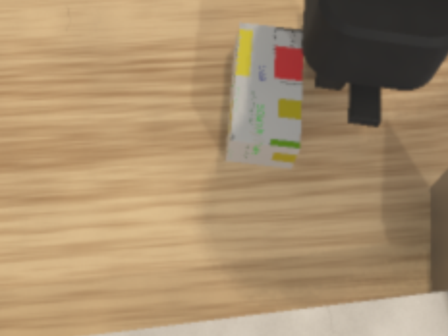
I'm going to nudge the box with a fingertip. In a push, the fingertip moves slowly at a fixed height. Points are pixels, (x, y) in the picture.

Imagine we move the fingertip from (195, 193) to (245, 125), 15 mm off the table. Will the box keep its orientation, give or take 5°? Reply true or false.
true
